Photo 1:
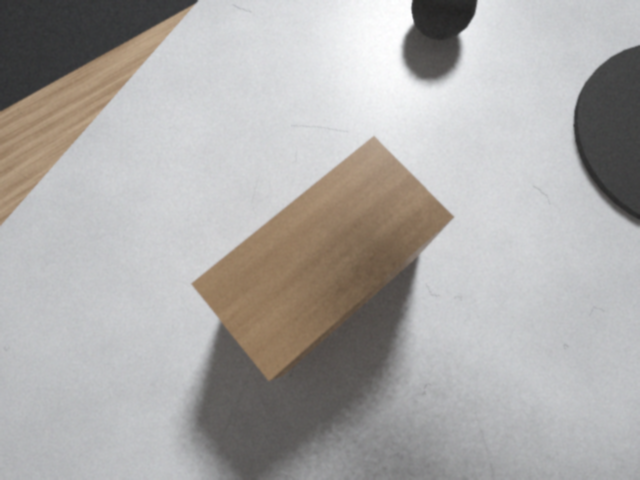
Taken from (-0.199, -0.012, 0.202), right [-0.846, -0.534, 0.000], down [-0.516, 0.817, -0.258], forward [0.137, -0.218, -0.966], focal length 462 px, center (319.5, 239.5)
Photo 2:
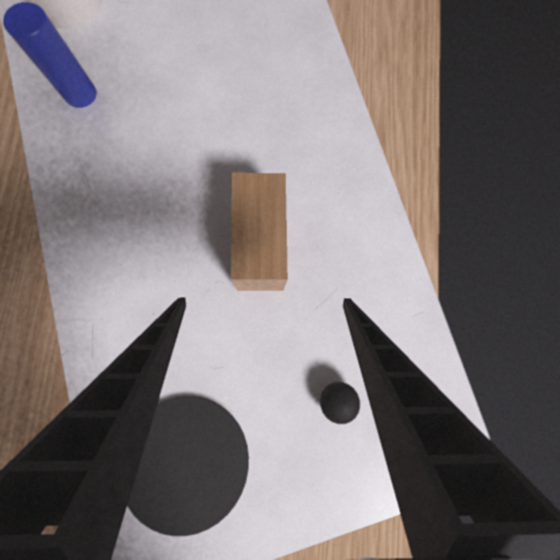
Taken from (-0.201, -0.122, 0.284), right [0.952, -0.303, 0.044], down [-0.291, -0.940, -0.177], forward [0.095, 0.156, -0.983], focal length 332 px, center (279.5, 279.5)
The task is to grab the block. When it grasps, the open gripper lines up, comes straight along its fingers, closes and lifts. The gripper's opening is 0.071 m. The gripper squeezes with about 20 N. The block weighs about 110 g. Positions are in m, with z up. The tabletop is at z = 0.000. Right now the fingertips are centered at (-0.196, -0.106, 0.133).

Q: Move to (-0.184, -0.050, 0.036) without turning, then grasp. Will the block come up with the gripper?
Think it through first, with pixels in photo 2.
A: Open fingertips: (212, 242) and (304, 243)
Their height above the table: 0.036 m
Way in: clear.
The fingers overlap it by 0.027 m from their tips.
Width at the pads: 0.039 m
Once gripped, the pads press on it head-on.
Weight: about 110 g
Center of mass: (259, 236)
The pads can hold that.
Answer: Yes

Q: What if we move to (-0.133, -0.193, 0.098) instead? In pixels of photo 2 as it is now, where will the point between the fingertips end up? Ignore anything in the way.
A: (425, 429)

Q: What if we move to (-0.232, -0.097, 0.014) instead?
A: (218, 321)
